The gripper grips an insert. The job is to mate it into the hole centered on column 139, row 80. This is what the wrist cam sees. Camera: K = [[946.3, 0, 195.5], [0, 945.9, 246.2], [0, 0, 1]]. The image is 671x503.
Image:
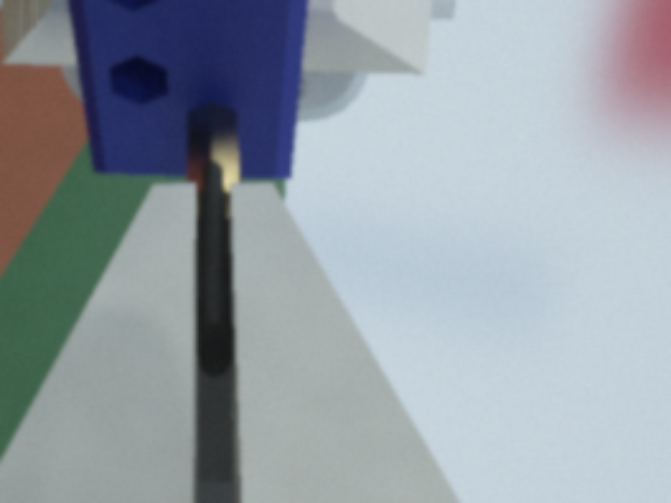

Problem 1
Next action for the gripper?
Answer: Tilt the insert's back end 3 degrees to the left, pivoting on its leading end. Shift the insert 9.1 mm to the left and 3.5 mm toward the viewer. Then slide it straight in.
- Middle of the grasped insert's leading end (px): (211,120)
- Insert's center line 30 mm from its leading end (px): (214,335)
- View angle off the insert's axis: 46 degrees
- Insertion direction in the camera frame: [0.06, -0.79, 0.61]
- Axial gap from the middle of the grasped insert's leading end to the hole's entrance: 1.7 mm
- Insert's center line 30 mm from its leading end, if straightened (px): (198,329)
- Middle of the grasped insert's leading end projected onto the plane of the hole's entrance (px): (212,110)
